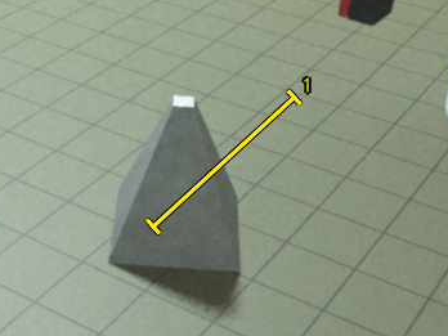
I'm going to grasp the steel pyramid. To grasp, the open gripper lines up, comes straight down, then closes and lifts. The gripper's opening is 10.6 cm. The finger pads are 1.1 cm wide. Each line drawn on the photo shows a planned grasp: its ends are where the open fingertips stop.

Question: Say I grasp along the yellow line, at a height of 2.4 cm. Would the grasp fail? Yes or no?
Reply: Yes
